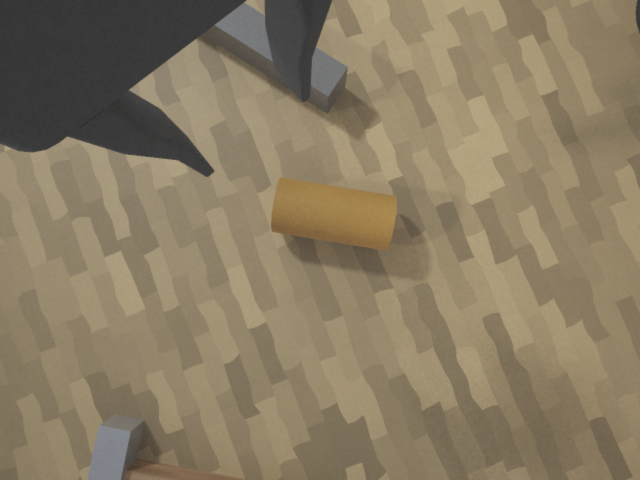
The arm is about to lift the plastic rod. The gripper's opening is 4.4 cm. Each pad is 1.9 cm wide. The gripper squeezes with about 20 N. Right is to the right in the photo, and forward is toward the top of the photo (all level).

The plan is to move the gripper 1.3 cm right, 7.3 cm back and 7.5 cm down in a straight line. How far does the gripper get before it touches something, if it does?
All the way
